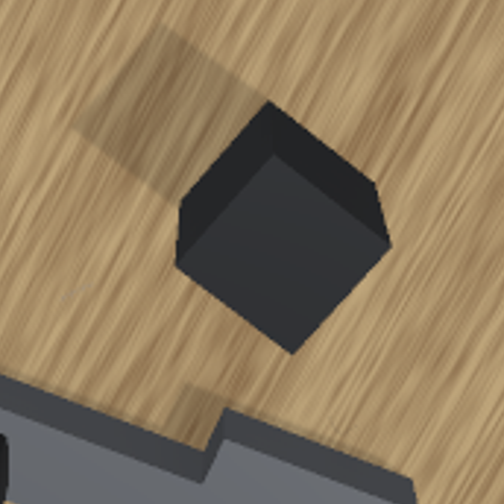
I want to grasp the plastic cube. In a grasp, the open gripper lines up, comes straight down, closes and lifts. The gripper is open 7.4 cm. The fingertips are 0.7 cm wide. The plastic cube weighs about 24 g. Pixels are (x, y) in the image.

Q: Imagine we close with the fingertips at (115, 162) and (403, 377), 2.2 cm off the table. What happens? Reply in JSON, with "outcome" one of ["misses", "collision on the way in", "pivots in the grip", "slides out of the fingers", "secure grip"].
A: {"outcome": "secure grip"}
